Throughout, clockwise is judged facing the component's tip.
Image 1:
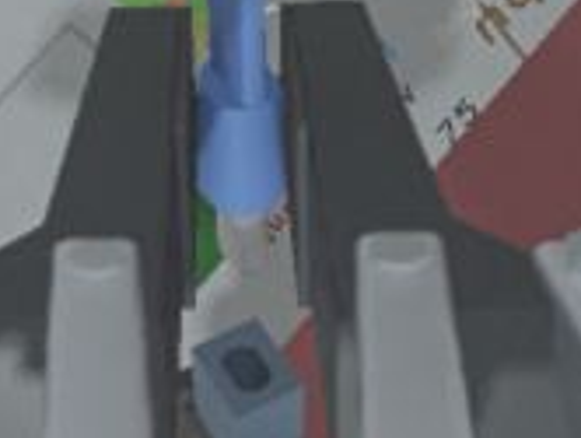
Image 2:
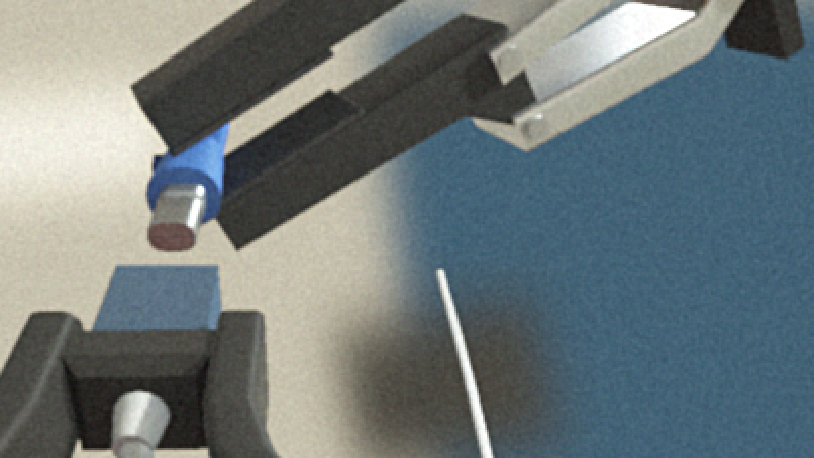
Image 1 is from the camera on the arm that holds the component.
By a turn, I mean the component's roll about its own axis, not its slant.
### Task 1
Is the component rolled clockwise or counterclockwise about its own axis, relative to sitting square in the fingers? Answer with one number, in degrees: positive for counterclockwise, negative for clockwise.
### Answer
-28
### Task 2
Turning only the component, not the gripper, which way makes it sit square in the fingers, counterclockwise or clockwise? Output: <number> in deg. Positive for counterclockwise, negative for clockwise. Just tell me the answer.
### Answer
28
